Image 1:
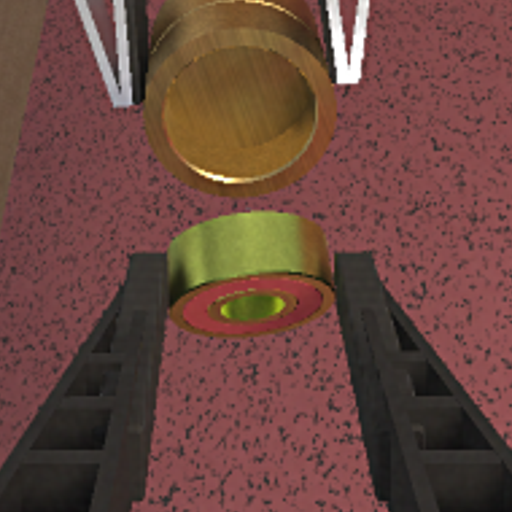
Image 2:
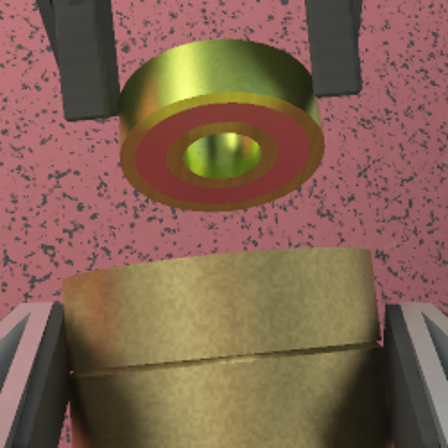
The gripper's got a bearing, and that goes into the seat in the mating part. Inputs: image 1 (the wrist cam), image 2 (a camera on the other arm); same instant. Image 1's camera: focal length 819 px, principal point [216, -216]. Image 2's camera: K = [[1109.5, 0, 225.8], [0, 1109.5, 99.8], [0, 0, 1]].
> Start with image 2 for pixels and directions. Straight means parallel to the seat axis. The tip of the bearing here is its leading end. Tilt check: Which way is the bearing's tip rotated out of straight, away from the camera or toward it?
The tip is rotated 25° toward the camera.
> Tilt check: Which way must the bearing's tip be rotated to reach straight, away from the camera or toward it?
The tip must be rotated 25° away from the camera.
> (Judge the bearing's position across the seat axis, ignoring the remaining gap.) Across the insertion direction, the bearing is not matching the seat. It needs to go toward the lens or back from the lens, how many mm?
Toward the lens, 14.1 mm.
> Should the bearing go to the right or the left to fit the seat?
It should go to the left.
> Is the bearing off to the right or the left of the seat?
It's off to the right.
